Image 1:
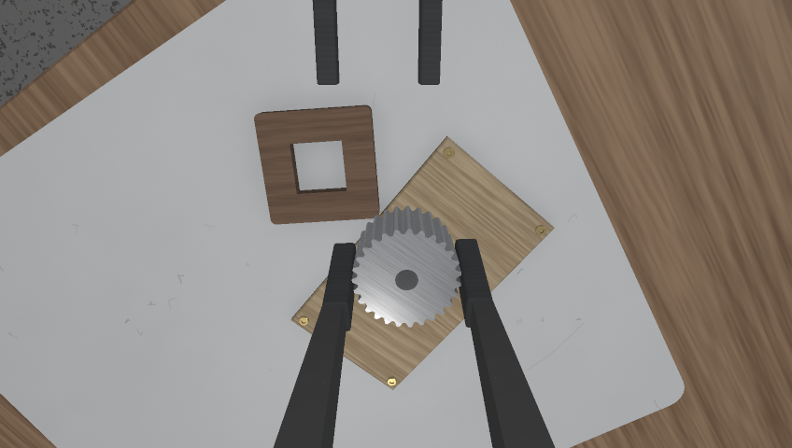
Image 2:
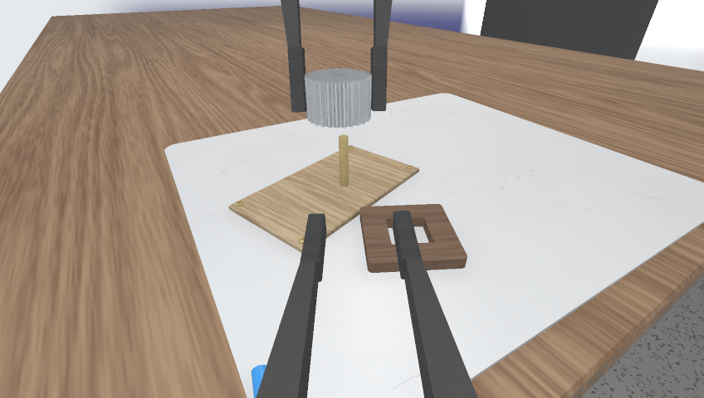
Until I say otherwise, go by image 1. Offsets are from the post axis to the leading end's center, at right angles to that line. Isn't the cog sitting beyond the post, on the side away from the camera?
No
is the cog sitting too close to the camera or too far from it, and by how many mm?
too close to the camera, 43.5 mm
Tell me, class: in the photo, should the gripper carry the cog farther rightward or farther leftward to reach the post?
It should carry it farther leftward.
